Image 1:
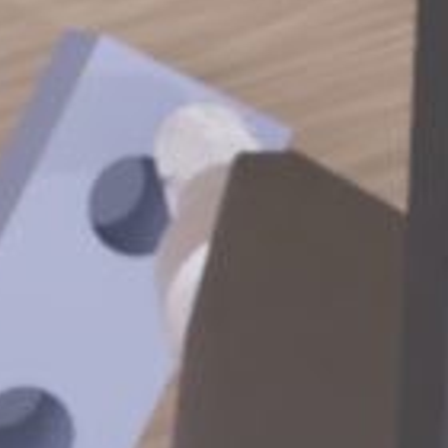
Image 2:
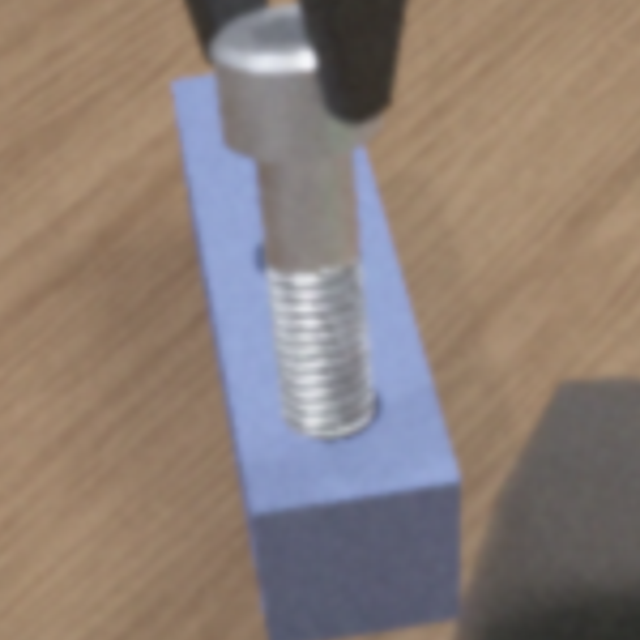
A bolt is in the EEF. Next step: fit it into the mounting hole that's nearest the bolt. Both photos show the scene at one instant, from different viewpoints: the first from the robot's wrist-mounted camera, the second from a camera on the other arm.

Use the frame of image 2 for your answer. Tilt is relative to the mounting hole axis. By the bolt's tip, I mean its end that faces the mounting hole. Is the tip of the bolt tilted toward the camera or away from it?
toward

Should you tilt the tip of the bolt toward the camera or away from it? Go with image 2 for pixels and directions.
away

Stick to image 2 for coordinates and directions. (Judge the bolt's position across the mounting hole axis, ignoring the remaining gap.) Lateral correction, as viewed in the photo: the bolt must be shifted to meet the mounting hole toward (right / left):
Right

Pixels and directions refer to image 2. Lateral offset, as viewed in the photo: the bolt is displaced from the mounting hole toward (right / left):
Left

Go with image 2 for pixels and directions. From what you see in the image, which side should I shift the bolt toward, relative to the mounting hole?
The right

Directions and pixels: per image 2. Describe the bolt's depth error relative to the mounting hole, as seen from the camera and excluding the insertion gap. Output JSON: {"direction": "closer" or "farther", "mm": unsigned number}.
{"direction": "closer", "mm": 10}
